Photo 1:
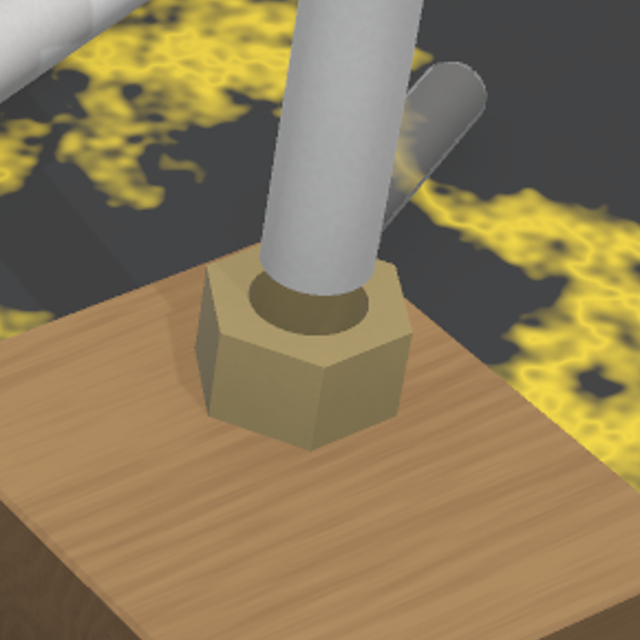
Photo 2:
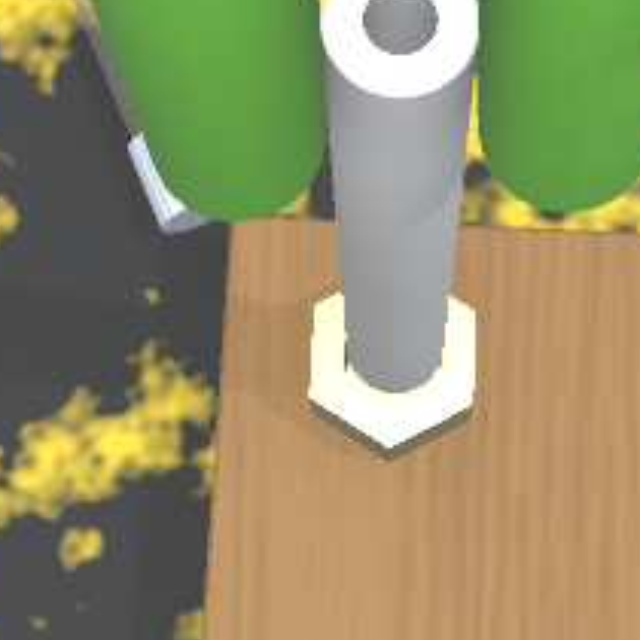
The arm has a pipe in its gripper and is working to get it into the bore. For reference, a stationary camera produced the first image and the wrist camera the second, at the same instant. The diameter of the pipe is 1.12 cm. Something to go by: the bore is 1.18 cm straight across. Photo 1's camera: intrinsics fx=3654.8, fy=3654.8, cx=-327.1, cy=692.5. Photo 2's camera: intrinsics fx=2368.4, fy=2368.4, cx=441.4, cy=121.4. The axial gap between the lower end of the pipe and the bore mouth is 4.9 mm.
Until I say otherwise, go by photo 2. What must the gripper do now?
It's lined up and straight, so push it straight in.
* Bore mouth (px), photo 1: (308, 298)
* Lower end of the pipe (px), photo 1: (317, 260)
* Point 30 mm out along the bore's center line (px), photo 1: (350, 41)
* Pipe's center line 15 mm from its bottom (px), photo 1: (338, 133)
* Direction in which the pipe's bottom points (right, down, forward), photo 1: [-0.01, 0.72, 0.70]
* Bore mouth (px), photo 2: (393, 354)
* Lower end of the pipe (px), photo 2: (395, 345)
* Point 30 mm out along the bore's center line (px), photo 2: (392, 295)
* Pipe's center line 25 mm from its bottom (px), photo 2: (396, 296)
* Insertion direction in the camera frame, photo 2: [-0.02, 0.30, 0.95]
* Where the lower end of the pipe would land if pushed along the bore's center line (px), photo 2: (395, 354)
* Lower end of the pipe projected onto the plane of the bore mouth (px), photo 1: (310, 299)
